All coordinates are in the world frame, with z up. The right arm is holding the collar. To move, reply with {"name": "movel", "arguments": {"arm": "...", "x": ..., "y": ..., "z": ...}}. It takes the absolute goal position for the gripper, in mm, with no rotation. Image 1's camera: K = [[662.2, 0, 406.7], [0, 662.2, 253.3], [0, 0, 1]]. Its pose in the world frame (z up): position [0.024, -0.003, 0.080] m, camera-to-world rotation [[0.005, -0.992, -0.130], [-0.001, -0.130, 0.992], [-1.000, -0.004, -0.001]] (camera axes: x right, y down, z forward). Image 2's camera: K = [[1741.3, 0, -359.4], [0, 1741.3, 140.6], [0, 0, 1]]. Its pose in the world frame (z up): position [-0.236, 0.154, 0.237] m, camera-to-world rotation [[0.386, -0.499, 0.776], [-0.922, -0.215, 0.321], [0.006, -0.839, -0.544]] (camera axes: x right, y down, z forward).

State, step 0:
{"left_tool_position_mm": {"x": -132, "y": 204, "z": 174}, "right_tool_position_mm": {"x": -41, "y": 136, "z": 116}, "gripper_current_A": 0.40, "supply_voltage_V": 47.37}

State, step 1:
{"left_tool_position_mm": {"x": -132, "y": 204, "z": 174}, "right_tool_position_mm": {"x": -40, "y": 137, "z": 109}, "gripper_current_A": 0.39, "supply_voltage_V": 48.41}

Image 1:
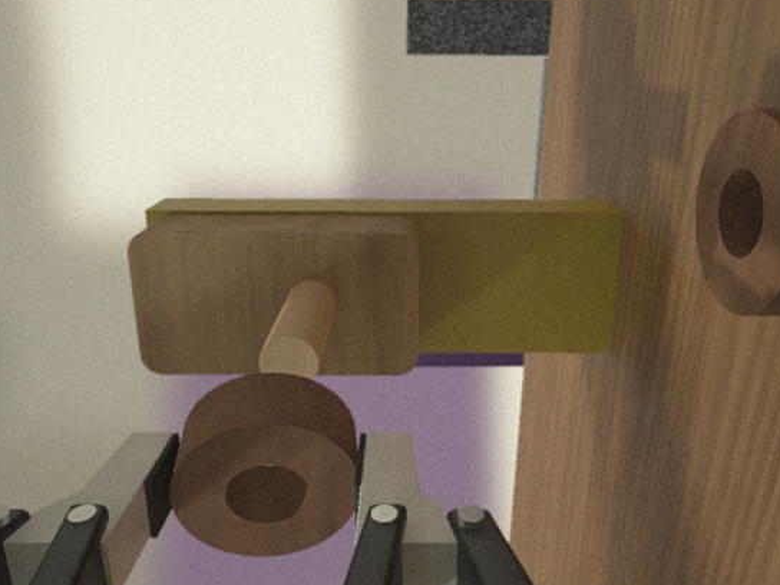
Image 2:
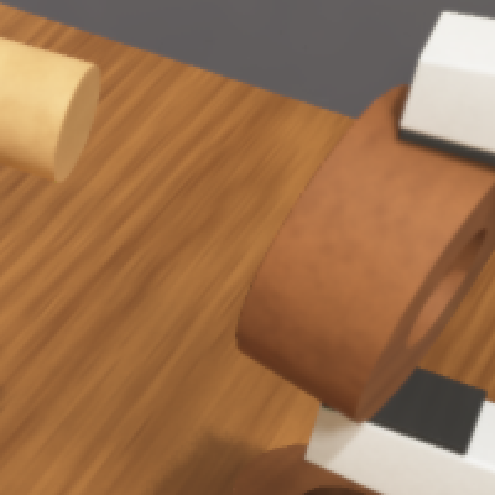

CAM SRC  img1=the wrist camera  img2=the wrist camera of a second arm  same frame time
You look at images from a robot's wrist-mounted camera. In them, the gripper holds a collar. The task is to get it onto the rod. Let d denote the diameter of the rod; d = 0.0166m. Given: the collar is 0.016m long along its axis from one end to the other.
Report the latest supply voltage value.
48.41 V
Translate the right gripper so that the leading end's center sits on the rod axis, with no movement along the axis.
{"name": "movel", "arguments": {"arm": "right", "x": -38, "y": 137, "z": 111}}
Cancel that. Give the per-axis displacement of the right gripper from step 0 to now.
{"x": 1, "y": 1, "z": -7}
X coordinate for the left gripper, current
-132
